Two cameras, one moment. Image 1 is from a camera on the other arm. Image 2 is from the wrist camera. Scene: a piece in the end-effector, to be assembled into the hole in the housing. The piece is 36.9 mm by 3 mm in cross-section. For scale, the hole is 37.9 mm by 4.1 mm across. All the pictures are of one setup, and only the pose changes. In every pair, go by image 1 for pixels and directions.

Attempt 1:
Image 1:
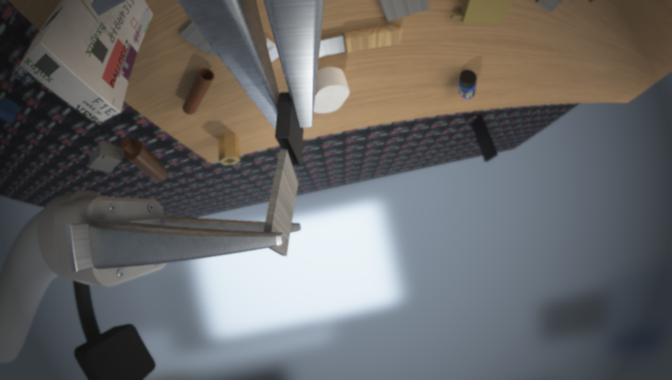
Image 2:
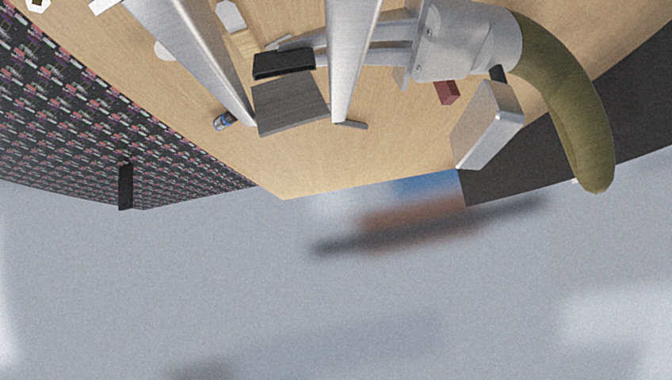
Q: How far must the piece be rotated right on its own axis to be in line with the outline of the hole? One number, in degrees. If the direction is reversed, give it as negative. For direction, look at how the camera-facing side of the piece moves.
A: 0.0
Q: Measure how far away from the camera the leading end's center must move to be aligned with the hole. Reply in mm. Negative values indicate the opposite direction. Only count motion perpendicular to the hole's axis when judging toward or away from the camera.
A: -2.6
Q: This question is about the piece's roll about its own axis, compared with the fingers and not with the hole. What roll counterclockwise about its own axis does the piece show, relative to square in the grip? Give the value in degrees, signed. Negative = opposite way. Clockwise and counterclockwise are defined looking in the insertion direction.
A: 1.8
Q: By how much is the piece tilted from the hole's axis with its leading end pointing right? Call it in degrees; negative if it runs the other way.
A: 7.7
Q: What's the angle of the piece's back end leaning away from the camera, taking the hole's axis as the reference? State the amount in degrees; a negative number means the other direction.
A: -8.6

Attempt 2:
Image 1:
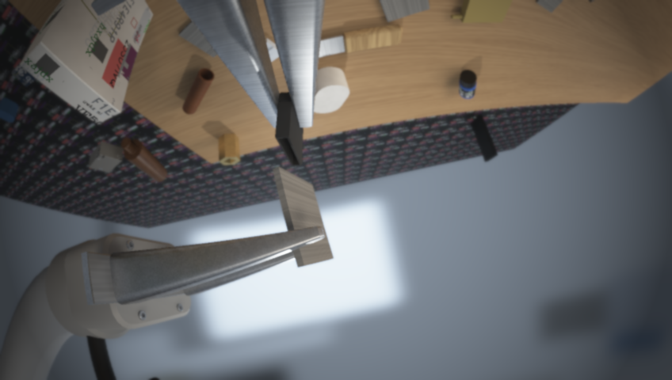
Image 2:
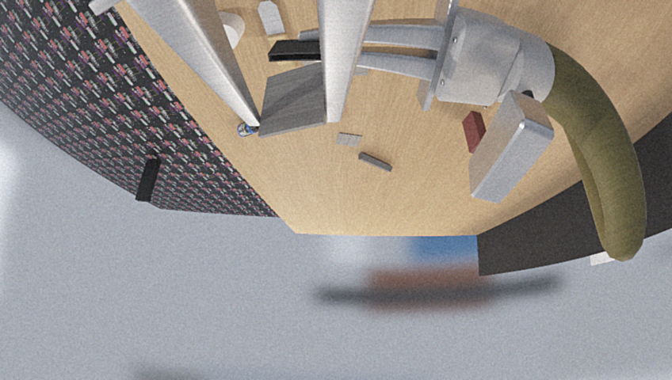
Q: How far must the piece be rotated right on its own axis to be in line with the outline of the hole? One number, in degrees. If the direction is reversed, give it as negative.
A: 17.2
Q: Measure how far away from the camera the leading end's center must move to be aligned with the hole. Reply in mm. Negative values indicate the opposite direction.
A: 0.6
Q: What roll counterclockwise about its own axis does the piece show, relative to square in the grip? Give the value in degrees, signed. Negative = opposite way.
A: 17.2
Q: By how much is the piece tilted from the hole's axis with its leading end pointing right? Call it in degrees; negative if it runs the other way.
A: -15.3
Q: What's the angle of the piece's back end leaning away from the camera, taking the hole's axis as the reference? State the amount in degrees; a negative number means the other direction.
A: -7.7

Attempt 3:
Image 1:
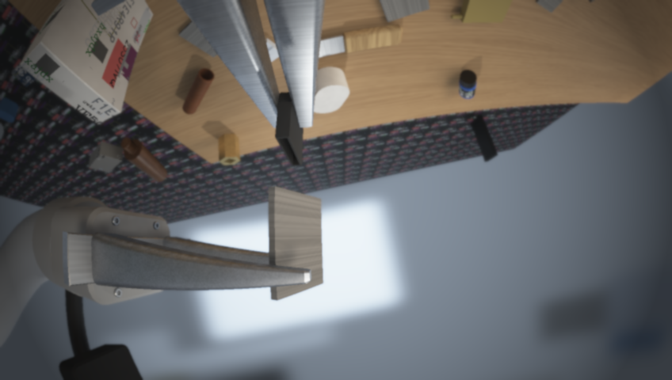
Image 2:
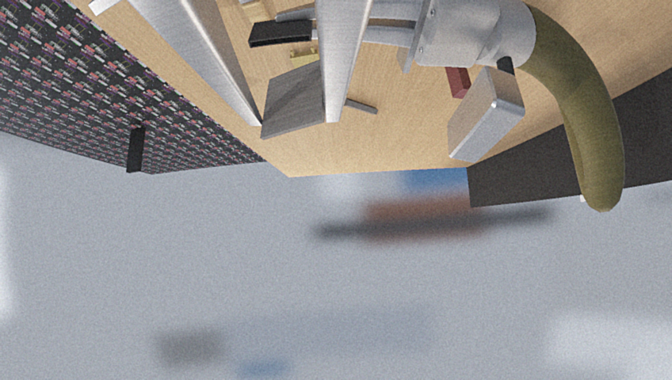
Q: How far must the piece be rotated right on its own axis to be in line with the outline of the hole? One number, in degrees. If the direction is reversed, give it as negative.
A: 23.9
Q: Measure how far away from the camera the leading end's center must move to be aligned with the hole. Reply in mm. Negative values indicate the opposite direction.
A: 12.1
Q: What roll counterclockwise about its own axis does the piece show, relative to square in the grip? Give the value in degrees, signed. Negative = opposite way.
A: 23.9
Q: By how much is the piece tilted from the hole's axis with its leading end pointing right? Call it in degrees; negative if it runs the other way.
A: -1.7
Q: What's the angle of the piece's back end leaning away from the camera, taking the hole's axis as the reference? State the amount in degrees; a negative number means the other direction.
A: 1.0
